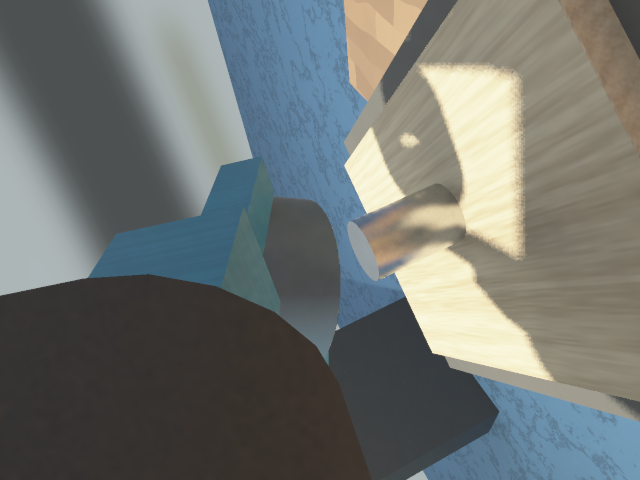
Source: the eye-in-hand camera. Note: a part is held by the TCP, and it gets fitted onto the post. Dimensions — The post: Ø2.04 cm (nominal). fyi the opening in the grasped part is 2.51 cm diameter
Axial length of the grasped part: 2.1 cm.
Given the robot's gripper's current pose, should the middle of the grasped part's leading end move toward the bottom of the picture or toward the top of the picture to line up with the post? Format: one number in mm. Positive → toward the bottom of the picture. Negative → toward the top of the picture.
-1.5

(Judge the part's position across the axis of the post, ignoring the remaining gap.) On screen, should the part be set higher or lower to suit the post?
higher

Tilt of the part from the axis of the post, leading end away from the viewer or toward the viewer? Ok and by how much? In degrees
18° away

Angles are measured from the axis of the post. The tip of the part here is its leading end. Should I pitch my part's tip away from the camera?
No.

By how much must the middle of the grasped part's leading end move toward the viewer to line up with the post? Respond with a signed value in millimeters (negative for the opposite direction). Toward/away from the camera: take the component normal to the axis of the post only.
-3.0

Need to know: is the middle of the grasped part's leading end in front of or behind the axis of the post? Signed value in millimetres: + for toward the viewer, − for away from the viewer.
+3.0

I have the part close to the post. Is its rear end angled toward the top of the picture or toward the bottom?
Top

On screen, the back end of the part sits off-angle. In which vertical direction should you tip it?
Down
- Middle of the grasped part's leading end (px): (301, 284)
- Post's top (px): (362, 251)
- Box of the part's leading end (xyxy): [272, 200, 341, 372]
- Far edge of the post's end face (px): (355, 254)
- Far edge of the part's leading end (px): (272, 288)
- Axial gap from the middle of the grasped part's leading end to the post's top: 22.2 mm
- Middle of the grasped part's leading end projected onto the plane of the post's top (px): (367, 254)
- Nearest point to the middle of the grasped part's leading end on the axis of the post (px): (298, 280)
